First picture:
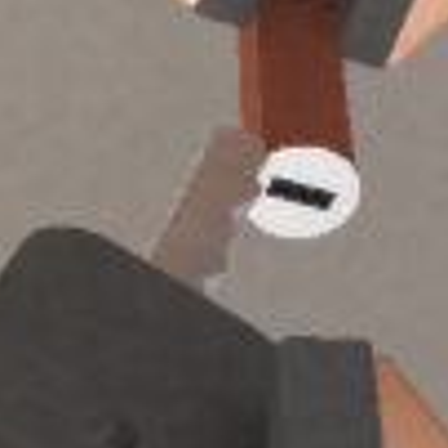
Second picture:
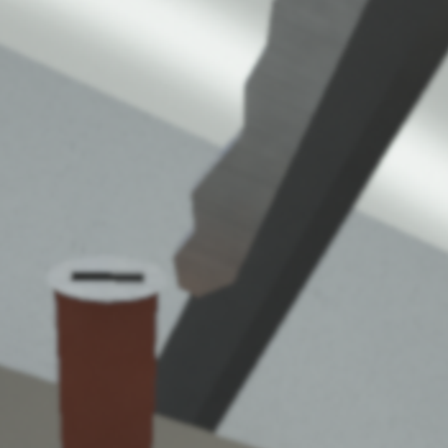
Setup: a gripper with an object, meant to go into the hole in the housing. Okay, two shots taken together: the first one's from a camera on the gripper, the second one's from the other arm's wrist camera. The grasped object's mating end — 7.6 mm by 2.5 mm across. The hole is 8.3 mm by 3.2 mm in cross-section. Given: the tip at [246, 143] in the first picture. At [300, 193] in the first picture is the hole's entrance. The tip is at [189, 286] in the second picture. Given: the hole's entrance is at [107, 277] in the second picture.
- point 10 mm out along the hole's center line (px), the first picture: [305, 255]
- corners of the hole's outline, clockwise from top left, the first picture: [272, 174], [338, 192], [327, 212], [262, 194]
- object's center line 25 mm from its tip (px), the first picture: [196, 253]
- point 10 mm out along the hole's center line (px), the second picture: [107, 185]
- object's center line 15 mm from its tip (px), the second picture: [248, 151]
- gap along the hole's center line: 0.1 cm
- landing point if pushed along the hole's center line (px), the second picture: [188, 299]
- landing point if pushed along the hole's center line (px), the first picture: [246, 135]

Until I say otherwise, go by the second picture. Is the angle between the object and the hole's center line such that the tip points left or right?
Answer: left

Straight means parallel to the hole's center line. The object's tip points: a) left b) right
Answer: a

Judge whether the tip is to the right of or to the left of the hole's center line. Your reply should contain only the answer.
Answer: right

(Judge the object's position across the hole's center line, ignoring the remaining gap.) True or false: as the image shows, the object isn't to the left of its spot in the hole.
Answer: True

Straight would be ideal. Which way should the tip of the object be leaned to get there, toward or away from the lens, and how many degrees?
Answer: Toward the lens, 10°

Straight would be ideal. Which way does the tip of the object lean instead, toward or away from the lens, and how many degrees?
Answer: Away from the lens, 10°

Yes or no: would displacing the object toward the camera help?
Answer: No

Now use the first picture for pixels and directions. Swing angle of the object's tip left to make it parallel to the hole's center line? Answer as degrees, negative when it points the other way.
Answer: 12

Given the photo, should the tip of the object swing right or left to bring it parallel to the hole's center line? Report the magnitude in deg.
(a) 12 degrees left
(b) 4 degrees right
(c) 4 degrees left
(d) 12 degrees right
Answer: a
